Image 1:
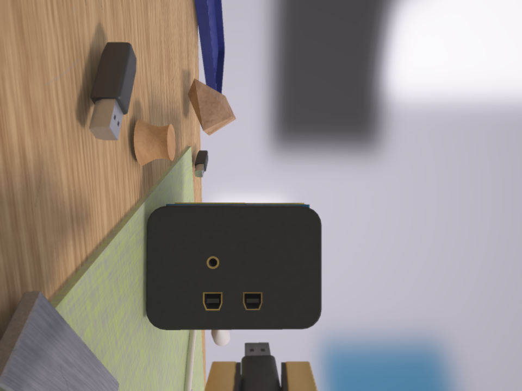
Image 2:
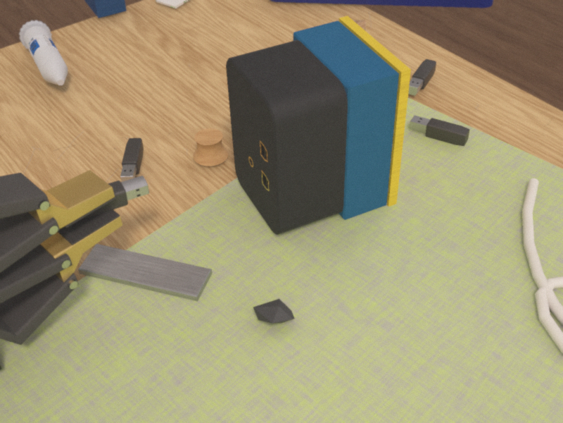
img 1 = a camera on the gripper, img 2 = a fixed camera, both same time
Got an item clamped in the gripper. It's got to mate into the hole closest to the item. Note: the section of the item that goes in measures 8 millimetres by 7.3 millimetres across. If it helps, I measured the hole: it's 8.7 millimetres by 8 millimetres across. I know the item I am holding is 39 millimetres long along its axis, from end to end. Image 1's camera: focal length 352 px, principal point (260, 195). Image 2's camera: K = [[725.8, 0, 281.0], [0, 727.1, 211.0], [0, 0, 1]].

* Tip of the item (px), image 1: (256, 353)
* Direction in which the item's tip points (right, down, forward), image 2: [0.88, -0.31, 0.35]
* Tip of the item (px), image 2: (146, 185)
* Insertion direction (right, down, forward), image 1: [-0.02, 0.02, 1.00]
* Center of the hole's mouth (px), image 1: (252, 301)
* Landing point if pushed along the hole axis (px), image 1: (255, 298)
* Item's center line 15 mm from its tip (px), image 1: (258, 377)
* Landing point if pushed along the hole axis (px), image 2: (262, 149)
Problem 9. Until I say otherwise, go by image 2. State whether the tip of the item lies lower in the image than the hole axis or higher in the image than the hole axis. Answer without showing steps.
Higher
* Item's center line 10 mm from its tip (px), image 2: (127, 191)
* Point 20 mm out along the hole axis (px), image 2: (229, 162)
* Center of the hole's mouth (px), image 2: (263, 152)
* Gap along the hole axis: 65.7 mm
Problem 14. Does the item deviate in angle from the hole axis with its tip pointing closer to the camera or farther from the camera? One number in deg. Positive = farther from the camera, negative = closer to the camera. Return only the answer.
3
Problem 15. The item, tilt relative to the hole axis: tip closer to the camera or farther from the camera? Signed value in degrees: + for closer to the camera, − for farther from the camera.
-3
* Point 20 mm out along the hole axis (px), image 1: (252, 313)
